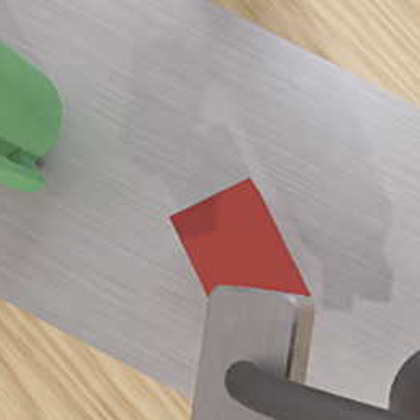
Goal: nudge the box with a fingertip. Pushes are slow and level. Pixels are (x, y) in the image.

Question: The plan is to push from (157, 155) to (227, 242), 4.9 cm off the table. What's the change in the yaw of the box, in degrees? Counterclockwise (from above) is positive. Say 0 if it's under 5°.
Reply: 0
